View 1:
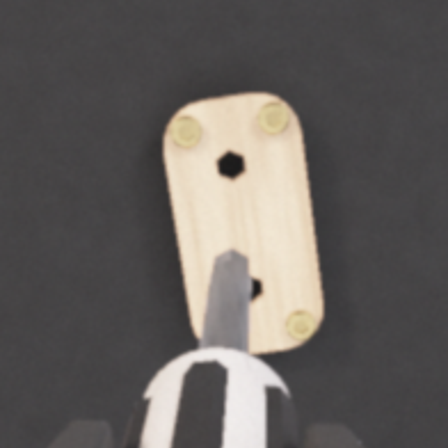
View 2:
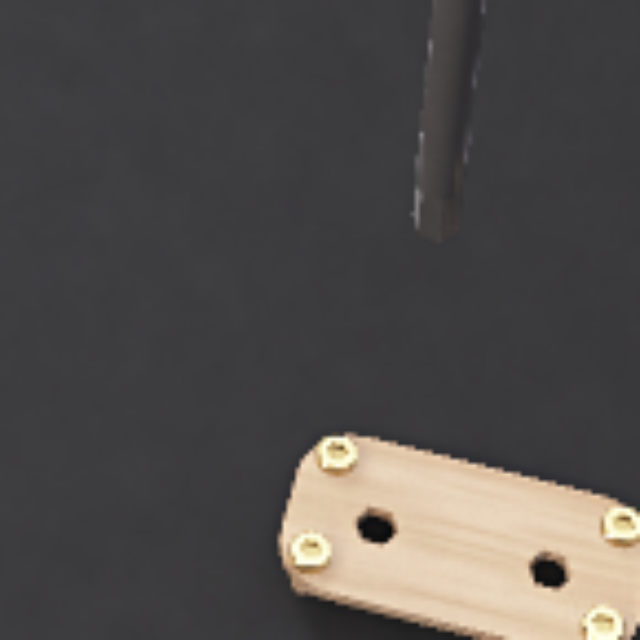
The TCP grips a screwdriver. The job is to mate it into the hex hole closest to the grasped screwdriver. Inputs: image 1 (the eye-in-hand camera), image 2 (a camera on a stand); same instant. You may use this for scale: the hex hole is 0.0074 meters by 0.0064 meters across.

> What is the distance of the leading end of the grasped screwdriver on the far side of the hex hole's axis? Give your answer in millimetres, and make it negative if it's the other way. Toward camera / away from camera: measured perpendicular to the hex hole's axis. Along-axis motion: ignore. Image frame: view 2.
-1
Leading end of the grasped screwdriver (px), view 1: (231, 266)
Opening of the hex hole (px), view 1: (231, 166)
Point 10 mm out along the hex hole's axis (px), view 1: (231, 175)
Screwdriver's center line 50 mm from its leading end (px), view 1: (223, 354)
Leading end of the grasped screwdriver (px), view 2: (435, 224)
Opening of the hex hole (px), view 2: (376, 525)
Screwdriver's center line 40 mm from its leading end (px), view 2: (455, 36)
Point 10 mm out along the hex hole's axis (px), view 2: (382, 492)
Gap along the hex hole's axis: 81 mm
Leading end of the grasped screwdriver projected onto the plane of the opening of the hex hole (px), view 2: (375, 529)
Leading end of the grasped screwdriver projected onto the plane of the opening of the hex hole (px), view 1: (227, 166)
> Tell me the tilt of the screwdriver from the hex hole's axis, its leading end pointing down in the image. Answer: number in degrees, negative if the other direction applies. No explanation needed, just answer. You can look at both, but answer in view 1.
3
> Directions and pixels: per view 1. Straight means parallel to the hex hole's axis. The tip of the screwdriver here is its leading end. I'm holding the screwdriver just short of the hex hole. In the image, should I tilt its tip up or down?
Up
